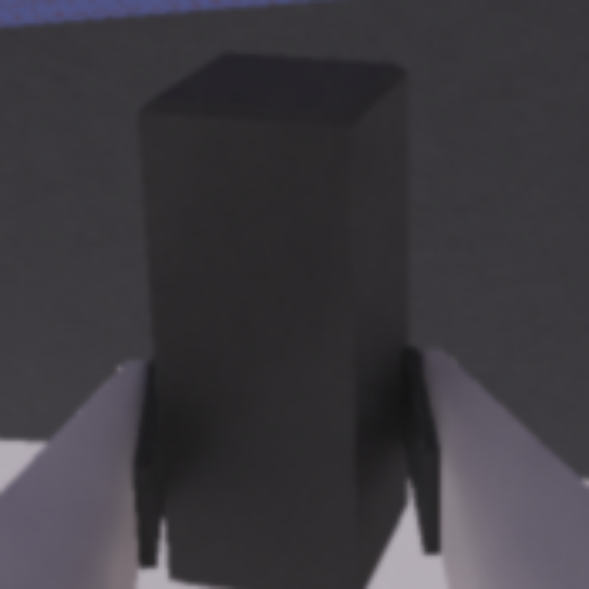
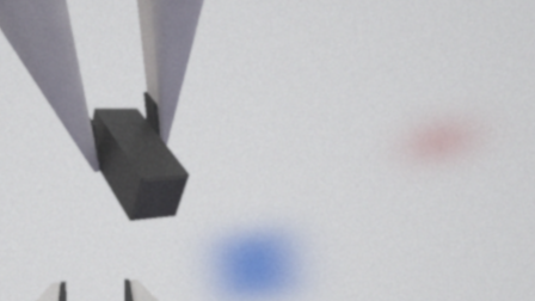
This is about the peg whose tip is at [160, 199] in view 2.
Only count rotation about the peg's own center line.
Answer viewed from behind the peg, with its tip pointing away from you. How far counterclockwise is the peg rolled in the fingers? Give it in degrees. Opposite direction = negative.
+19.7
